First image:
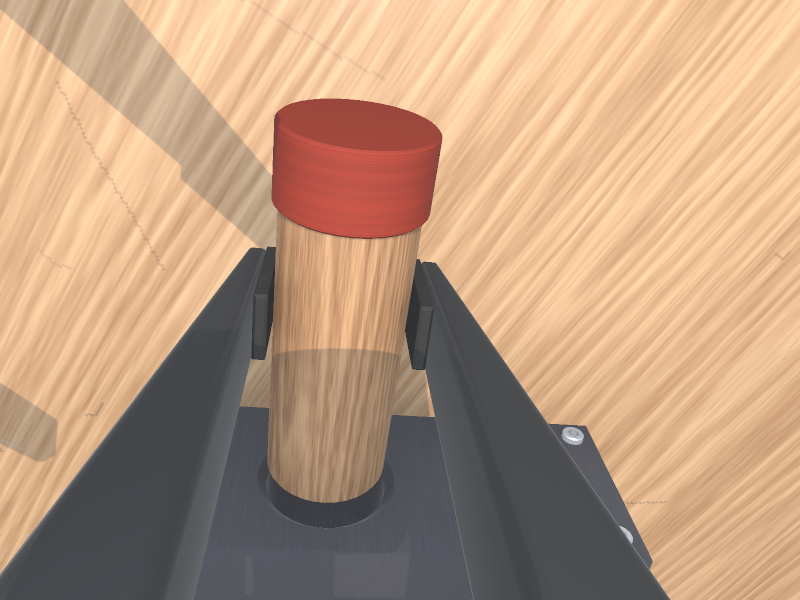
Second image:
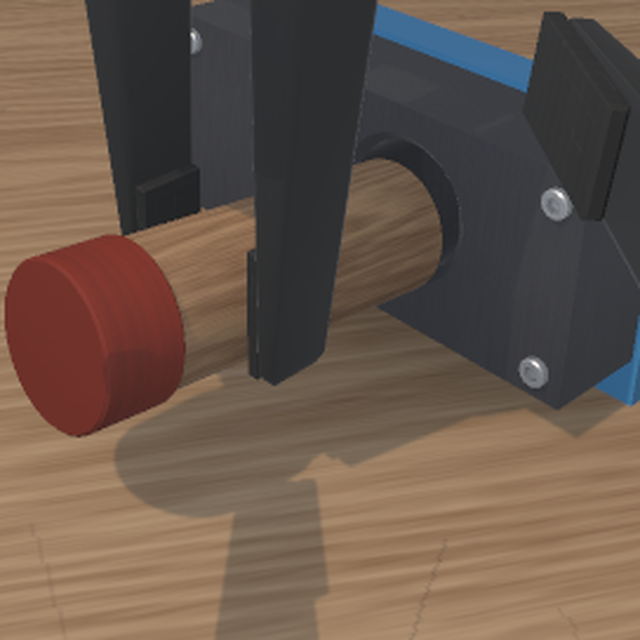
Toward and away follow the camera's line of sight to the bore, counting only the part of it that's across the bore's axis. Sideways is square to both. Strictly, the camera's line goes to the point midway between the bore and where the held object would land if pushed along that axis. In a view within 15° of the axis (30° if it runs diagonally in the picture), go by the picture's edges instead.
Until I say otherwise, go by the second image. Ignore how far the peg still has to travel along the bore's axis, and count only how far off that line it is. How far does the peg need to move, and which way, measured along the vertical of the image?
2.2 mm toward the top

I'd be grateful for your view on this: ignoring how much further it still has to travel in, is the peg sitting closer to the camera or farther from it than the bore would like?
farther

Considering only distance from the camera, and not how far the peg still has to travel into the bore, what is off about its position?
It is too far from the camera

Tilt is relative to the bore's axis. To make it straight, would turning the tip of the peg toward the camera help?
Yes

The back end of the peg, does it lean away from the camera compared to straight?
No

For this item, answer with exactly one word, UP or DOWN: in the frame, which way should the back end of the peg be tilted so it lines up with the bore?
DOWN

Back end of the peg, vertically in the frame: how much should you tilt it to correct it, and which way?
3.0°, down

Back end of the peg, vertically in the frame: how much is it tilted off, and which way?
3.0°, up
